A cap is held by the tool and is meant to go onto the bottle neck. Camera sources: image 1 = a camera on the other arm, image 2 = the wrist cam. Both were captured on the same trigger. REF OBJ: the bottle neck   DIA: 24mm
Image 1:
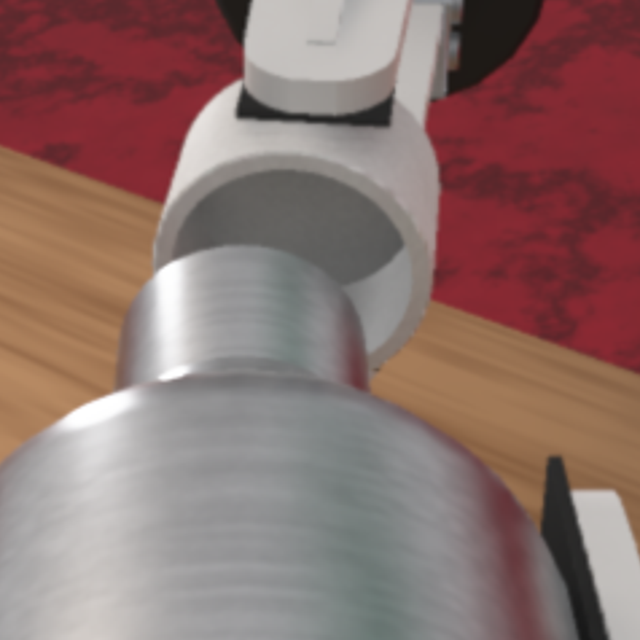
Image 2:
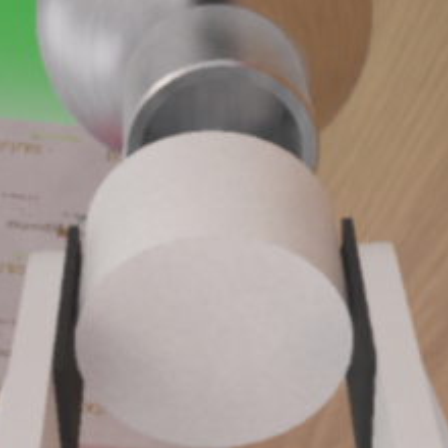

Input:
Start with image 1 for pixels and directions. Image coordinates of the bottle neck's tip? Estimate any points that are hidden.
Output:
(242, 350)

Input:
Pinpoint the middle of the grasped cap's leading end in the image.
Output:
(290, 275)

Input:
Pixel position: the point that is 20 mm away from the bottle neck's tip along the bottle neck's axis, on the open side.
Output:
(242, 247)

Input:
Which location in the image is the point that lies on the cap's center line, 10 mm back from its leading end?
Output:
(300, 224)

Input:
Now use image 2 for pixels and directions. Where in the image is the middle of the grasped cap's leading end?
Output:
(210, 234)

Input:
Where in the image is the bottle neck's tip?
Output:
(221, 153)

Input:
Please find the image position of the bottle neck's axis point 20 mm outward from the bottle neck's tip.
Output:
(232, 235)

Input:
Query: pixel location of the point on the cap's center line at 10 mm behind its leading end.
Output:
(212, 290)

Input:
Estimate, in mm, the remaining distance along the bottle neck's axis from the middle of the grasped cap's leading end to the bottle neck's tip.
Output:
10.9 mm

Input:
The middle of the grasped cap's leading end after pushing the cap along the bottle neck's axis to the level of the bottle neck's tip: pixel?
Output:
(206, 190)

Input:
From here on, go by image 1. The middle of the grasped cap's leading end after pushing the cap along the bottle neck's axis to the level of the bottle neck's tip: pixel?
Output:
(293, 332)

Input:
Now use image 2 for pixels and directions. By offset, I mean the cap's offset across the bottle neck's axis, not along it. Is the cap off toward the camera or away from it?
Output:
away

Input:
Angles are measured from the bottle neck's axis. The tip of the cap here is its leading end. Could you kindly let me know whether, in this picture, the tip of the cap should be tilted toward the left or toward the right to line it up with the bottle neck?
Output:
The tip should be tilted toward the left.

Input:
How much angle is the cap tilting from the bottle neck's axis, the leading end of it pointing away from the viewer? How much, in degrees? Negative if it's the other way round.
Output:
-7

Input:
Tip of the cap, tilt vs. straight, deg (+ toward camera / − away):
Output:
7°

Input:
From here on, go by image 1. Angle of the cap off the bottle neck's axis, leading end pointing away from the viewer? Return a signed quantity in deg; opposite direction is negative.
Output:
2
